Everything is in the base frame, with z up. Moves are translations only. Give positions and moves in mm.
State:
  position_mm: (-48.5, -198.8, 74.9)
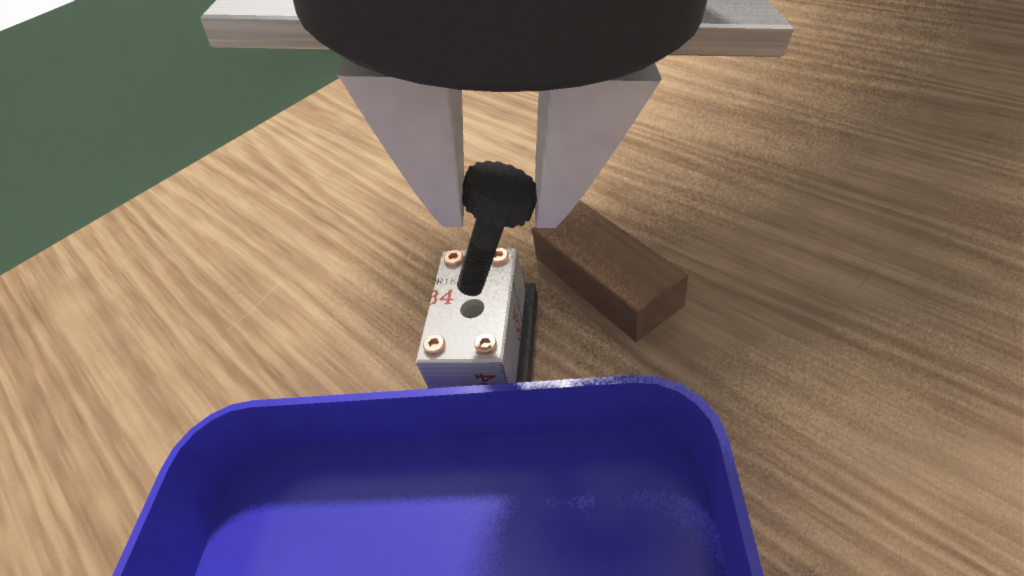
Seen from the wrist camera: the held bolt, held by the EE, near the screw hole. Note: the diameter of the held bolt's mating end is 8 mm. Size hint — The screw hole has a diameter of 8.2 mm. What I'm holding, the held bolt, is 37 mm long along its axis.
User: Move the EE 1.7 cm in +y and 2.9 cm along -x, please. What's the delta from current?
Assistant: (-29.0, 17.0, 0.0)
